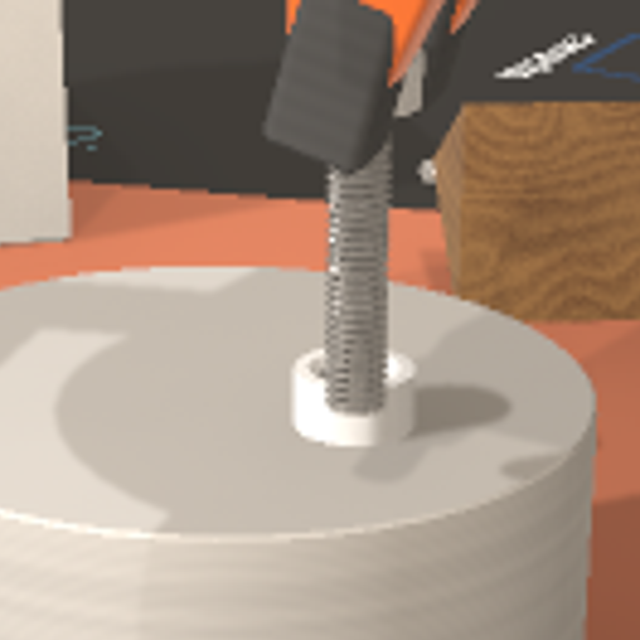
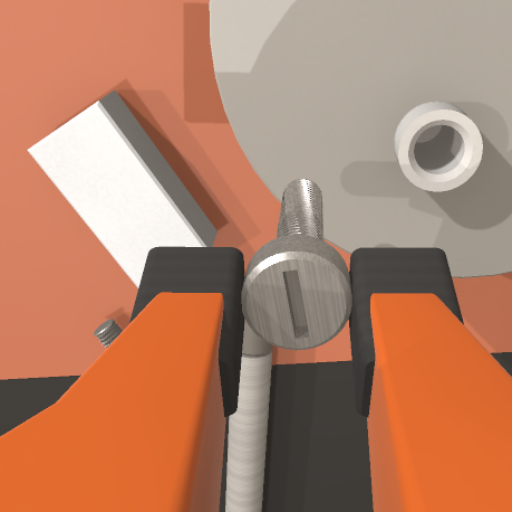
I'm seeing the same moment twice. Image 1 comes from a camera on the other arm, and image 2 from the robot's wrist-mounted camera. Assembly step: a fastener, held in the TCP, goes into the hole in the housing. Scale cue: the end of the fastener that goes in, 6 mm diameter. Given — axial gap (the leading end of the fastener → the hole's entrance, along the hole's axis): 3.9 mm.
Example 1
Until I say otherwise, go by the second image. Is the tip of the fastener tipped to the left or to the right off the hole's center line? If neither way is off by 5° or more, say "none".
none

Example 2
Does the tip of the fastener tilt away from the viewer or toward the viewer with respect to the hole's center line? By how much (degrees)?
0°

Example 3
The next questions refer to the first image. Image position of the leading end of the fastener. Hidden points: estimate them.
(356, 406)

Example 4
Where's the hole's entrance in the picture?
(354, 367)

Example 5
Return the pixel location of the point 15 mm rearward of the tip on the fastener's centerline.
(357, 250)

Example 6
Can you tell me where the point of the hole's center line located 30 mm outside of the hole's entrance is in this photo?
(358, 66)

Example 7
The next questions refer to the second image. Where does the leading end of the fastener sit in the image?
(302, 197)

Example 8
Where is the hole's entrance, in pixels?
(440, 151)

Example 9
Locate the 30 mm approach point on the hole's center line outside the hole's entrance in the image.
(487, 225)

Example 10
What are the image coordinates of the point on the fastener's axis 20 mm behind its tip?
(299, 251)

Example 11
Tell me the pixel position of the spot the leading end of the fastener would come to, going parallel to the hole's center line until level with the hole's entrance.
(302, 188)

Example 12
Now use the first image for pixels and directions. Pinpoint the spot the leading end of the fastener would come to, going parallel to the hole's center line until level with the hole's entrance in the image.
(355, 445)
